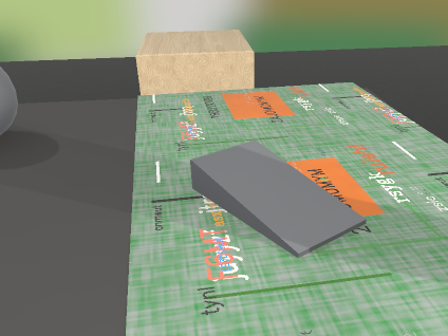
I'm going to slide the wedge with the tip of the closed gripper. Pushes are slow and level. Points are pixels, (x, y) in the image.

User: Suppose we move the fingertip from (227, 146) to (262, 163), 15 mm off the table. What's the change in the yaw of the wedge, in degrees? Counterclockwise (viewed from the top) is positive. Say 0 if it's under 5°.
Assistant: -21
